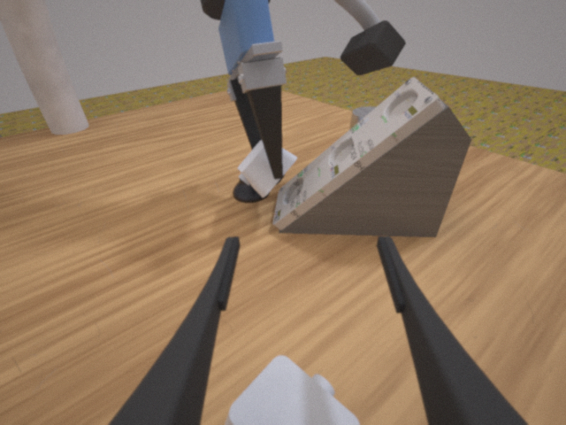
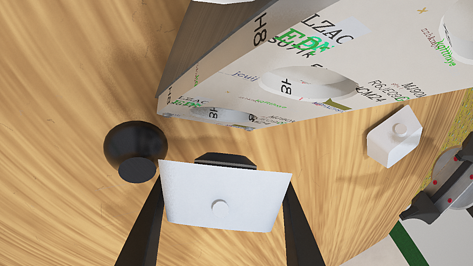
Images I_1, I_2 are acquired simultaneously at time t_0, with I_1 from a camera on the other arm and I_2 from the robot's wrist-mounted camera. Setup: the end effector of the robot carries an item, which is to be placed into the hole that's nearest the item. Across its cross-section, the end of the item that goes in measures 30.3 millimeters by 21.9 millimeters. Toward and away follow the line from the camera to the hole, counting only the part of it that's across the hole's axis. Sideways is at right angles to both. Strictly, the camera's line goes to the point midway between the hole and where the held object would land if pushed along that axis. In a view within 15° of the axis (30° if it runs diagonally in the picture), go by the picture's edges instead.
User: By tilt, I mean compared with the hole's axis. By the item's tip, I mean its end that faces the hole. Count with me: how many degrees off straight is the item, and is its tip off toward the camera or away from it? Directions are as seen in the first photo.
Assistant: 2 degrees, toward the camera.
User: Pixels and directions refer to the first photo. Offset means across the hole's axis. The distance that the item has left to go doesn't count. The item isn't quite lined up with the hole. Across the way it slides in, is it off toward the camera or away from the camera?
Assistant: toward
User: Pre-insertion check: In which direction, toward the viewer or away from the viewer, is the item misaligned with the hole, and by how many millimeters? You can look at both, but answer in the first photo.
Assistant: Toward the viewer, 3.1 mm
